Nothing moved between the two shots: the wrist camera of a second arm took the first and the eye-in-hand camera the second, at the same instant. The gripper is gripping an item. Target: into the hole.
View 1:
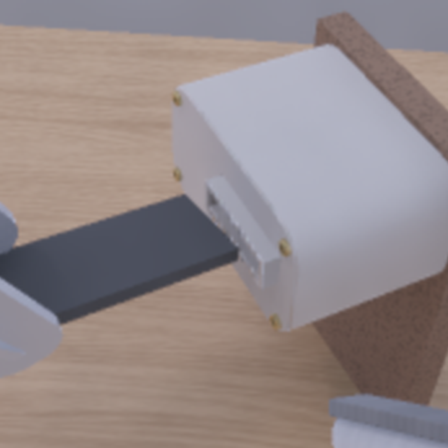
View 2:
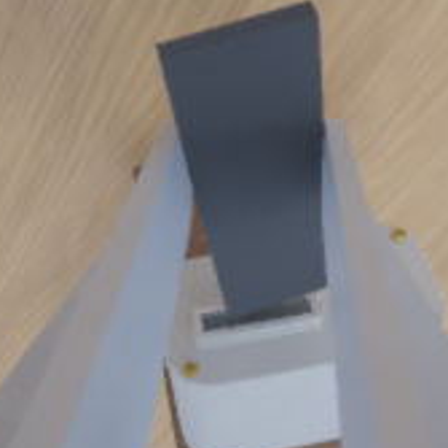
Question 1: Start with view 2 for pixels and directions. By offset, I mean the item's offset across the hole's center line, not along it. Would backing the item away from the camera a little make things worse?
Yes

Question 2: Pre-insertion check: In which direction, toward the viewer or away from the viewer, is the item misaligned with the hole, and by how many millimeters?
Away from the viewer, 2.6 mm

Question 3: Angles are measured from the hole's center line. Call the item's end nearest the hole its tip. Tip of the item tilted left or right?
Right

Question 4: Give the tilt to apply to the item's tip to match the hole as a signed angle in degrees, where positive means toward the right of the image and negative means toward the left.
-4°

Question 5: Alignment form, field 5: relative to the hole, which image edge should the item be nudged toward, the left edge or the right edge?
Left edge

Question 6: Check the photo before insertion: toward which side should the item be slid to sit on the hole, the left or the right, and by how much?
The left, 5.4 mm

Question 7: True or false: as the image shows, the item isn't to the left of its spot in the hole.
True

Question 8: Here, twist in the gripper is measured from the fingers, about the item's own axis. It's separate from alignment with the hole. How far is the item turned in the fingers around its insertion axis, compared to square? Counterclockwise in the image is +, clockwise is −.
19°

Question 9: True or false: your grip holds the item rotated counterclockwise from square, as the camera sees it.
True

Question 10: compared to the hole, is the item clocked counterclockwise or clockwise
counterclockwise

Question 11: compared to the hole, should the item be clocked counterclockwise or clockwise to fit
clockwise

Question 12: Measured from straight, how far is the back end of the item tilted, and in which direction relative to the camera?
7°, toward the camera

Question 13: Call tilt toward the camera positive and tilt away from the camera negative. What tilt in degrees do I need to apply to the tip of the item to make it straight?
+7°

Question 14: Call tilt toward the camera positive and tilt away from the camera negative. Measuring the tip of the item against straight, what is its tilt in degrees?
-7°
